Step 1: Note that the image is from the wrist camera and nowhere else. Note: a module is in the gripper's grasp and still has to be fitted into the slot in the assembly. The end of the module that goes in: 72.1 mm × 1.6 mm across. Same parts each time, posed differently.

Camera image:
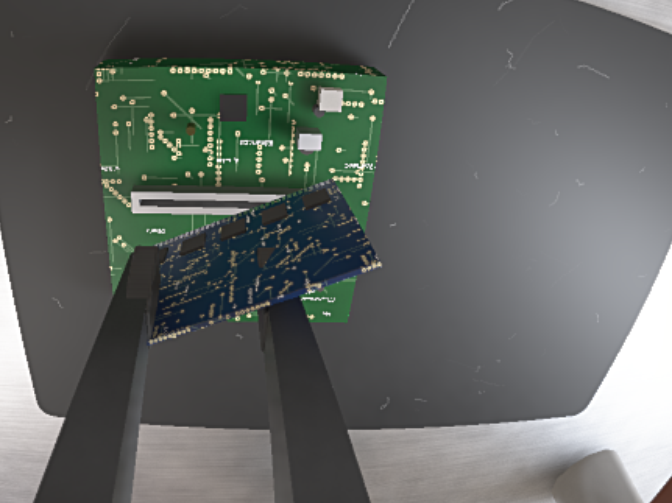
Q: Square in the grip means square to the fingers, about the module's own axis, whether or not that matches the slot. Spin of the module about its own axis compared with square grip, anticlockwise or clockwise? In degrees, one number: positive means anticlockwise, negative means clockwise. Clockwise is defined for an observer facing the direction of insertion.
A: 24

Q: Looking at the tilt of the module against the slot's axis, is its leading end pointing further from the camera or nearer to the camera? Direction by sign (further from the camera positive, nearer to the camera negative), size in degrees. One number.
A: 7

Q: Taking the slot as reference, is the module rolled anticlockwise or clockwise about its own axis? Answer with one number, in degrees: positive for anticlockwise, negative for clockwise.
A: 24

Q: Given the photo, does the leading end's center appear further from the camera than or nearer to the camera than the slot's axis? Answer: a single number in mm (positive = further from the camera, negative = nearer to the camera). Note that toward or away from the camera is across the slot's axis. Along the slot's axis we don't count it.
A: -4.5

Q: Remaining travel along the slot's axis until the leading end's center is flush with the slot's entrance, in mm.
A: 18.8 mm

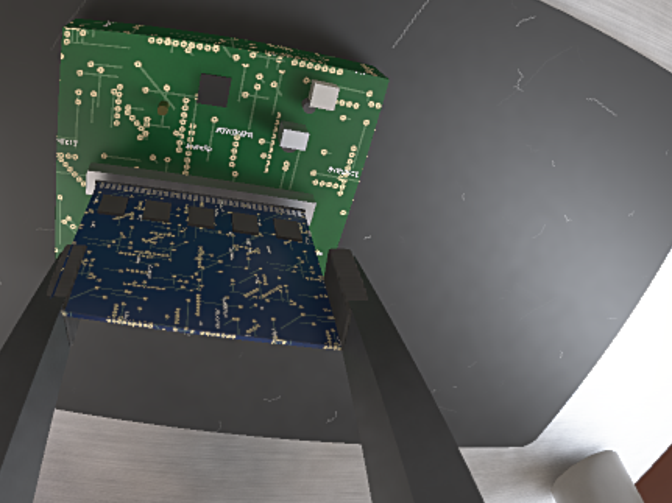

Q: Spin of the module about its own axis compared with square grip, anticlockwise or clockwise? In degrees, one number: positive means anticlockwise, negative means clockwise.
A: -8

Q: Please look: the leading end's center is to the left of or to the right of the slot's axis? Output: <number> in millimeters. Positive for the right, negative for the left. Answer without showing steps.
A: 0.2

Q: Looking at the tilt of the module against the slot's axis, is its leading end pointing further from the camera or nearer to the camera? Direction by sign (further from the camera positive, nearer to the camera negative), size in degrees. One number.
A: 0

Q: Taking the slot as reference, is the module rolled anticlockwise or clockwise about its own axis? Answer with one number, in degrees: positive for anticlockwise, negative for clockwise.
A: 0

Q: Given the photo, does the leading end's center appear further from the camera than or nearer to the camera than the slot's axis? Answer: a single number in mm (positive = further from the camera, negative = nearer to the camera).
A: -0.1

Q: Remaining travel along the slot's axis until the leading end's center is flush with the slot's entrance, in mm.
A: 0.3 mm
